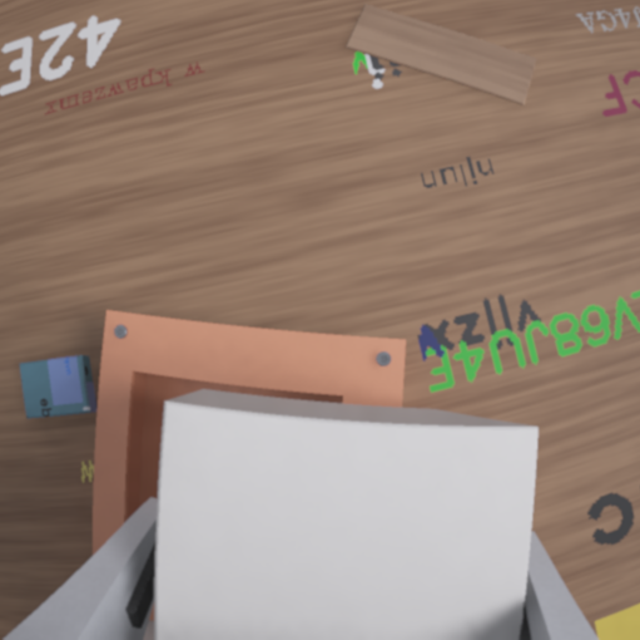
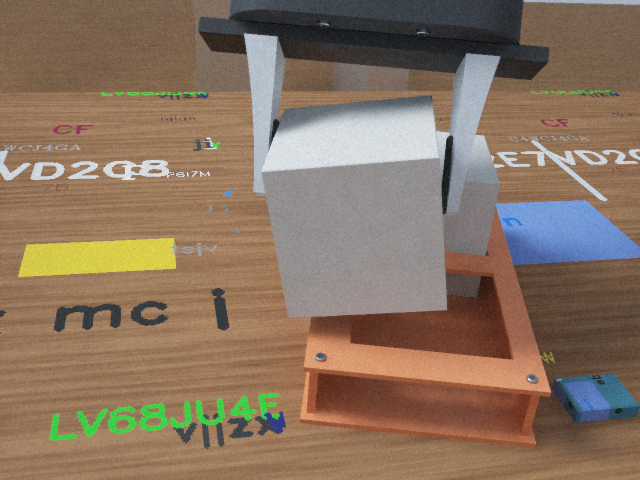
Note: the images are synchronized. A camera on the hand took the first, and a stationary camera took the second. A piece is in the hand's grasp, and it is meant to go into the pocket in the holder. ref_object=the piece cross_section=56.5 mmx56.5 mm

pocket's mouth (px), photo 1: [226, 491]
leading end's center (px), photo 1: [312, 514]
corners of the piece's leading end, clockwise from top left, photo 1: [203, 388], [433, 408], [418, 617], [191, 608]
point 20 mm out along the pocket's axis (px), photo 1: [205, 507]
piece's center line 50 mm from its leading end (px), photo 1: [340, 583]
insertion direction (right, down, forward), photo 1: [-0.03, 0.29, 0.96]
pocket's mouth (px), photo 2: [427, 305]
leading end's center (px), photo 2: [369, 271]
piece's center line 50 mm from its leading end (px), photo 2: [355, 153]
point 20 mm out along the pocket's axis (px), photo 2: [435, 262]
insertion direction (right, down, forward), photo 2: [-0.07, 0.87, 0.49]
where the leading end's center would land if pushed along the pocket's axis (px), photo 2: [365, 299]
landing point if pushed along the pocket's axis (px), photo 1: [317, 502]
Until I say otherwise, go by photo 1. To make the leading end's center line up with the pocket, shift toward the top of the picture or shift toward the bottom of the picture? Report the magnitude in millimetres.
up, 1.5 mm
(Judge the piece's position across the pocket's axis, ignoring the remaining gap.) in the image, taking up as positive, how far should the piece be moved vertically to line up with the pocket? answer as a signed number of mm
+1.5 mm
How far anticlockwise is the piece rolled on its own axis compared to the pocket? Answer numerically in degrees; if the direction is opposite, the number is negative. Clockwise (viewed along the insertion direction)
-1
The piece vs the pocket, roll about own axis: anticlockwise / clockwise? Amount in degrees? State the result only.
clockwise, 1°
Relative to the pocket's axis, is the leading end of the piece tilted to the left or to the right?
left
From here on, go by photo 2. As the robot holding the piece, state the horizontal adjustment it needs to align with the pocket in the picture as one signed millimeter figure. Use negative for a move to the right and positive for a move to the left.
-24.5 mm
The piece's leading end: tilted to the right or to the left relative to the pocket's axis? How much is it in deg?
right, 11°
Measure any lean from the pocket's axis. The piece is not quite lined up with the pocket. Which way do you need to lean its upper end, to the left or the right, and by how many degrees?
To the right, 11°
